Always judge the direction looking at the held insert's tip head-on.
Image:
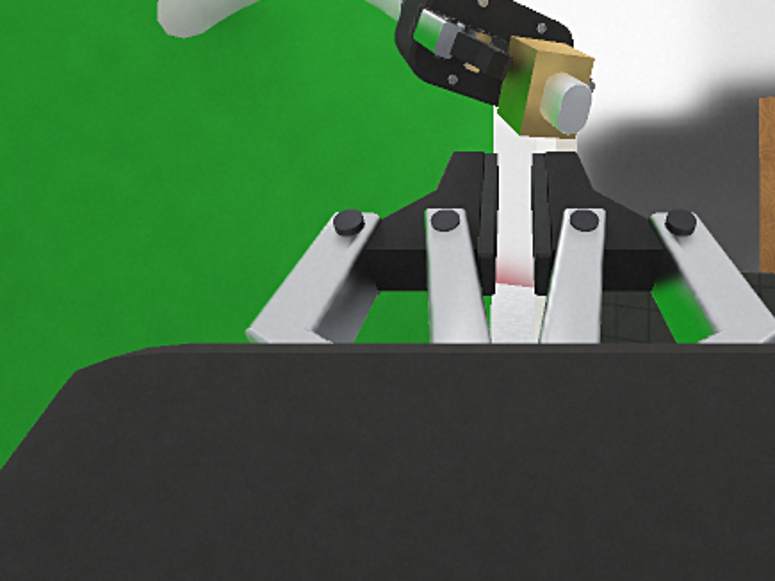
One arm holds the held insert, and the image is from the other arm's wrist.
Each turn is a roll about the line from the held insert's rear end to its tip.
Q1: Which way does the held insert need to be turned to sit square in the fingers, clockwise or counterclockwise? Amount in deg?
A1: Clockwise, 13°
